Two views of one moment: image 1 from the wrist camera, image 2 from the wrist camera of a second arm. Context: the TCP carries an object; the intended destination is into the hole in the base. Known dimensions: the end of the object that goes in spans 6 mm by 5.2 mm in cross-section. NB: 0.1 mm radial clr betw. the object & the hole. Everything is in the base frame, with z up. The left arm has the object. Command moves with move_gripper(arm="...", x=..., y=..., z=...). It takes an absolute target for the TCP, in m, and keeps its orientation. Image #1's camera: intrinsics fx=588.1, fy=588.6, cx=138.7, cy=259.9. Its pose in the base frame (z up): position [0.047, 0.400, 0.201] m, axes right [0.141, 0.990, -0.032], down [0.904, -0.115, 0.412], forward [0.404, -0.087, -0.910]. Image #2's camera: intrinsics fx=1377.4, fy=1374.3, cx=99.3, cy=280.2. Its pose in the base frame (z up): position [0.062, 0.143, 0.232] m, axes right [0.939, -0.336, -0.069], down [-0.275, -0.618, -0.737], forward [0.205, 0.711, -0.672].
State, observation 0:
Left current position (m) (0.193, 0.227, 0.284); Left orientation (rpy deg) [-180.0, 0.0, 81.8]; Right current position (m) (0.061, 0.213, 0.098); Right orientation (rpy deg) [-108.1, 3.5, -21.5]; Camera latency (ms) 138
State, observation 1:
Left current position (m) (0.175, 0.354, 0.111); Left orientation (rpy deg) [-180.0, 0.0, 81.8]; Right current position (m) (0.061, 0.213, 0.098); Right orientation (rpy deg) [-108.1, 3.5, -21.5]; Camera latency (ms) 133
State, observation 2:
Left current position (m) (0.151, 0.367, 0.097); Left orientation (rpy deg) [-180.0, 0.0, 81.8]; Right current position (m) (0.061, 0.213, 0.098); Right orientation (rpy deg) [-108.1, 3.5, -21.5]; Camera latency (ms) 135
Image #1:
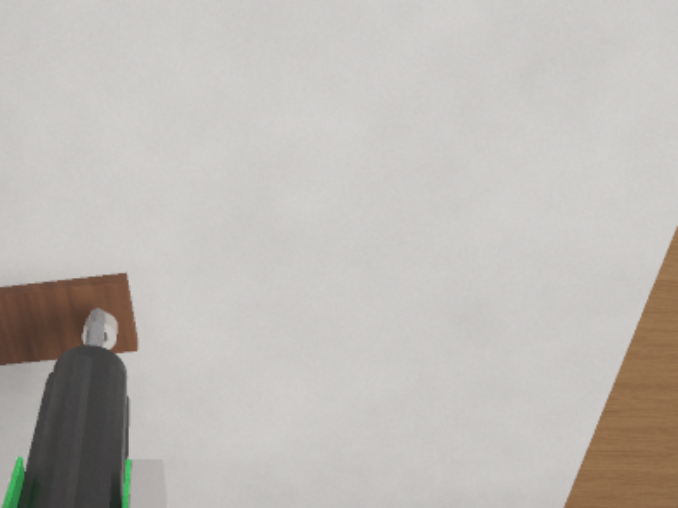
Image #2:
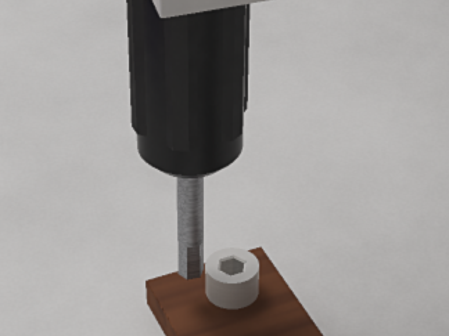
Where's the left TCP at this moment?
(0.151, 0.367, 0.097)

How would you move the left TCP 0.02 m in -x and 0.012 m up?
move_gripper(arm="left", x=0.131, y=0.367, z=0.109)
